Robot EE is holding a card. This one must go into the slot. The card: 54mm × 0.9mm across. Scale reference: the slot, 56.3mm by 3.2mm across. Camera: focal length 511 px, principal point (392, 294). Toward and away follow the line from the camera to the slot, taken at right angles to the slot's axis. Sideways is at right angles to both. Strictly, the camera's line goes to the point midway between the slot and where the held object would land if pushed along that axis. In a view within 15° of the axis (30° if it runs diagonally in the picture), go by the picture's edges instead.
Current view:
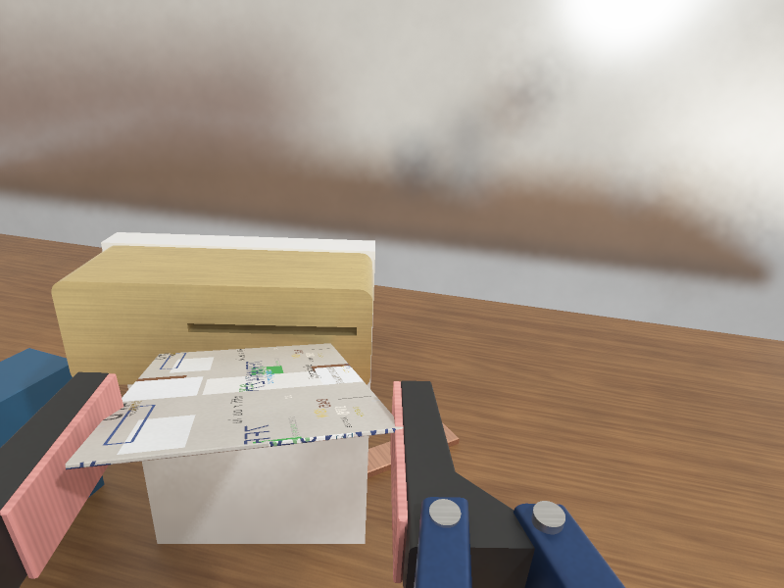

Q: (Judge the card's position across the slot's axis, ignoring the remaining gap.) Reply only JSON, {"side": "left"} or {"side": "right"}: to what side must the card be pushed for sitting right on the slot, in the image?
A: {"side": "right"}

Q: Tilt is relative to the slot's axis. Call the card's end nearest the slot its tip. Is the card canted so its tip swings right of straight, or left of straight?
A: Left

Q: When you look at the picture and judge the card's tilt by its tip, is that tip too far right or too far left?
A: The tip is too far left.

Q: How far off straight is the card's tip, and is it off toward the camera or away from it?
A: 22°, away from the camera

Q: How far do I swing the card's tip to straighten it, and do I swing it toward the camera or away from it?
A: 22°, toward the camera

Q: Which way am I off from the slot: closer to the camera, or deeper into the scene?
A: Deeper into the scene.

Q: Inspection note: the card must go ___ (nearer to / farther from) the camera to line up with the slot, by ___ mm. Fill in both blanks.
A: Nearer to, 6.6 mm
